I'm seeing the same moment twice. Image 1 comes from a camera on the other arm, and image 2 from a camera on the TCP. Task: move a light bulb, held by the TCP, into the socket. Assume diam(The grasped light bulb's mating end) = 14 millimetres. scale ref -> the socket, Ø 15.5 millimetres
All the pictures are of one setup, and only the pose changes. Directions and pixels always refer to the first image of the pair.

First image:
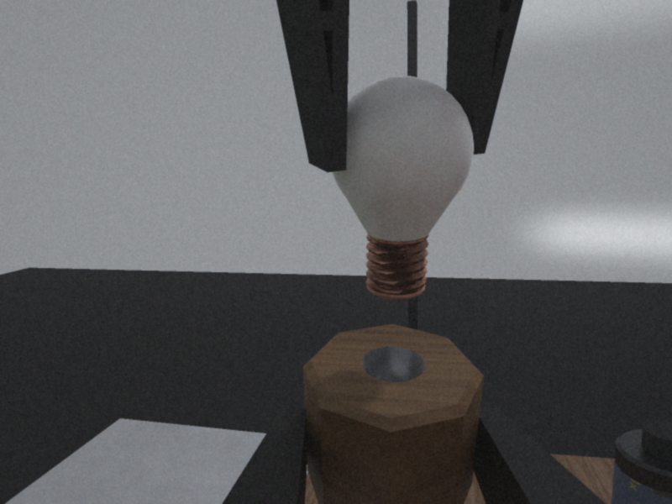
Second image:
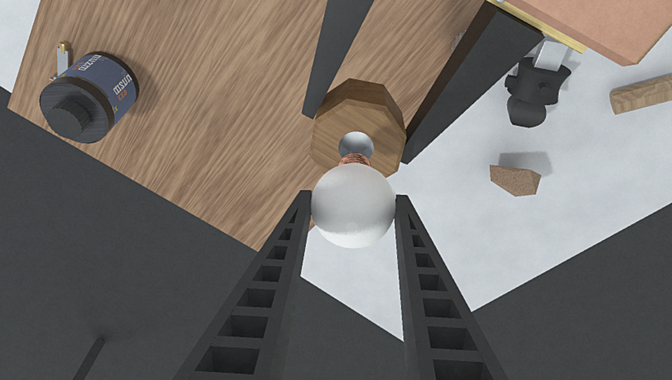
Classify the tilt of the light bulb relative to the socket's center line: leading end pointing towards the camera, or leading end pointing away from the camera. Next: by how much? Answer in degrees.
0°

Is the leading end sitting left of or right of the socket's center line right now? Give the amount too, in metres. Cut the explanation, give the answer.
0.0000 m
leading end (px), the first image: (395, 287)

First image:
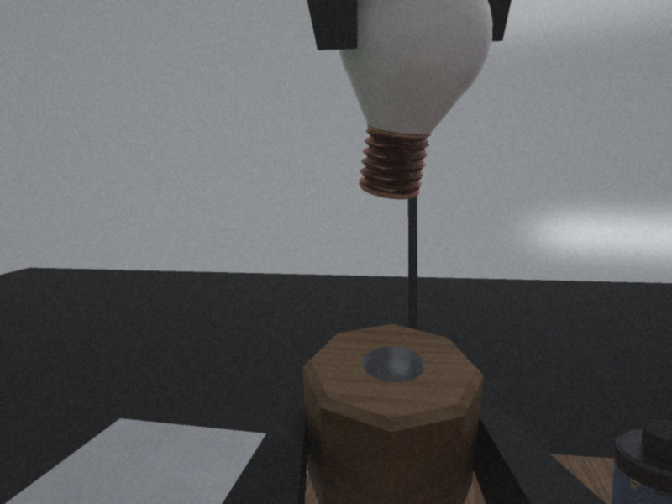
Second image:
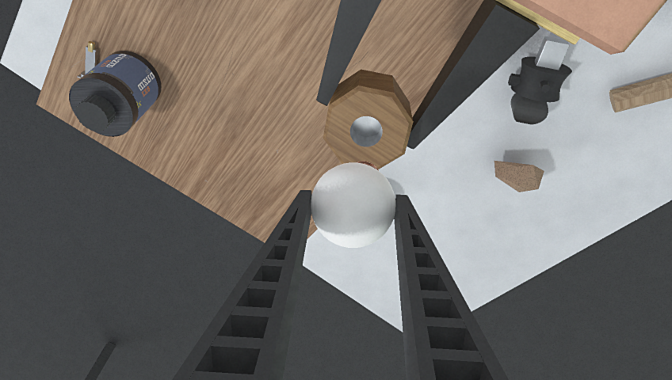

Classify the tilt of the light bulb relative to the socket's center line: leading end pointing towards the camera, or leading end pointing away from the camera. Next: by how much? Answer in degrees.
2° away

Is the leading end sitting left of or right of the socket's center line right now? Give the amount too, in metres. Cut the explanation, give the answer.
0.0022 m left
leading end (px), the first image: (388, 189)

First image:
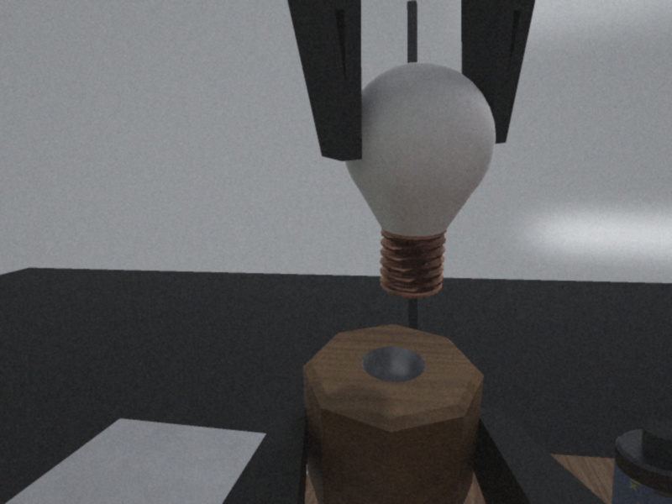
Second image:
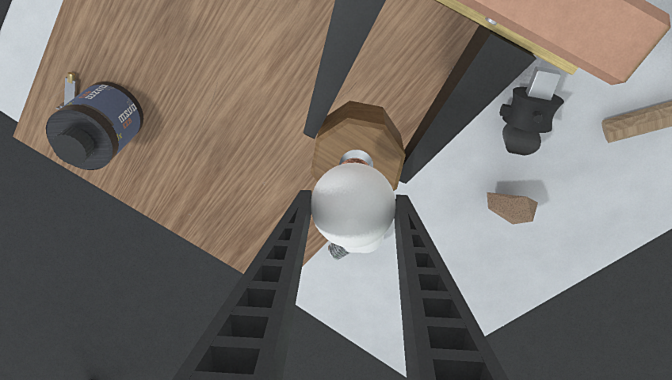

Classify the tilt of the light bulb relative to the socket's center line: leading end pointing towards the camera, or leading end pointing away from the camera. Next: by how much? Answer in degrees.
0°

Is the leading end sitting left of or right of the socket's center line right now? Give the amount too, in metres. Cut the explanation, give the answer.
0.0034 m right
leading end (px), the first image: (410, 285)

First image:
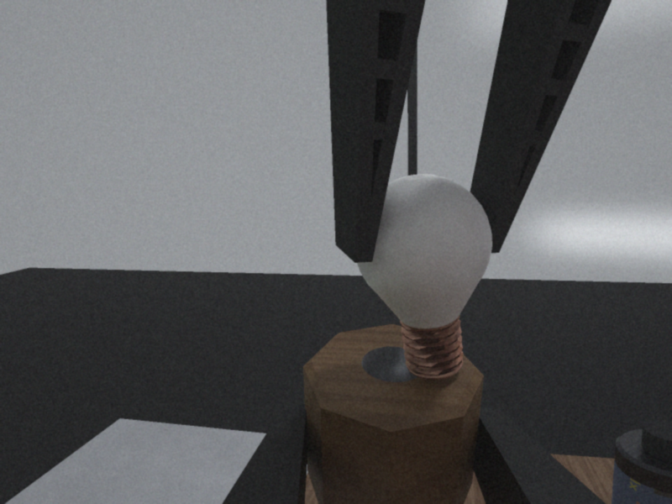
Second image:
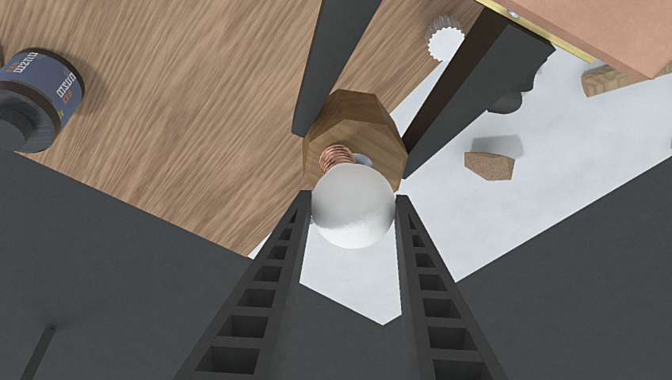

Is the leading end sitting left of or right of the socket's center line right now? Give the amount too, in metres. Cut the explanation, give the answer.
0.0099 m right
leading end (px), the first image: (434, 364)

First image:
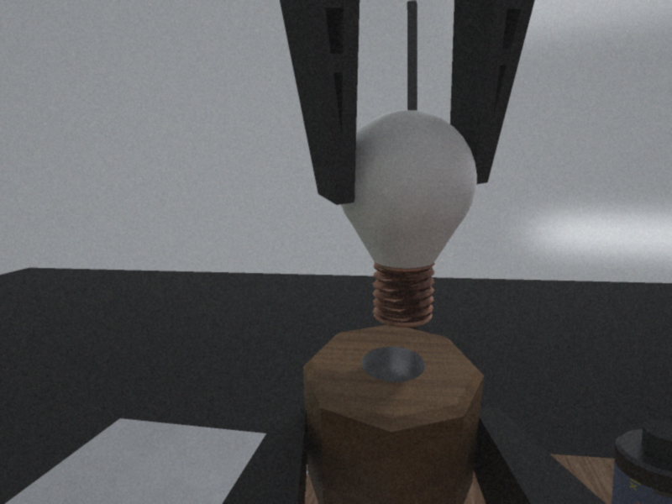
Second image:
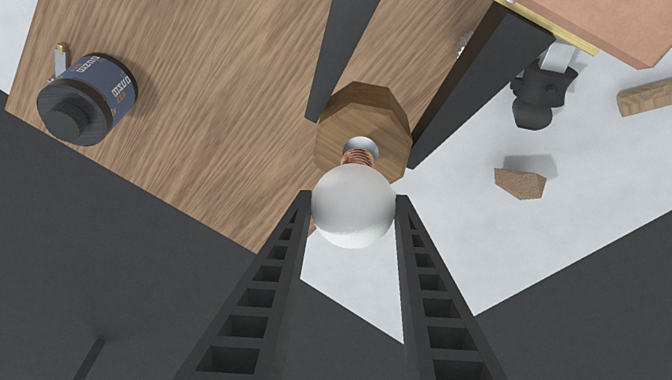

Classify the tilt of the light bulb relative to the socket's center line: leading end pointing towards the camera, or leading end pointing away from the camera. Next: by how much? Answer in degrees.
6° towards

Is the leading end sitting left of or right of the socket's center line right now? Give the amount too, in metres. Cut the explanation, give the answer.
0.0018 m right
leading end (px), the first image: (402, 316)

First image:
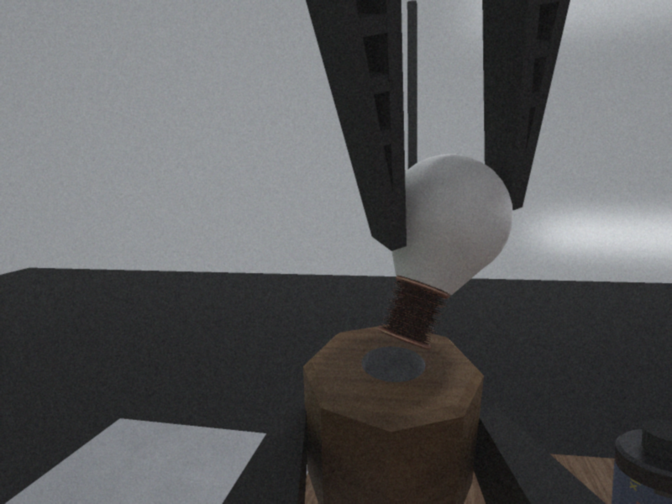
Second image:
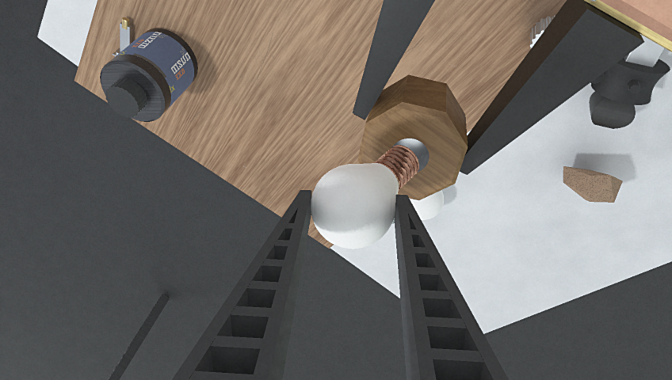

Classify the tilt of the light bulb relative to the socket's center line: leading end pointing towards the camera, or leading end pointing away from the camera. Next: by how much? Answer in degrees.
28° towards

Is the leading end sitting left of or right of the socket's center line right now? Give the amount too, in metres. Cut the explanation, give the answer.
0.0022 m right
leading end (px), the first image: (403, 340)
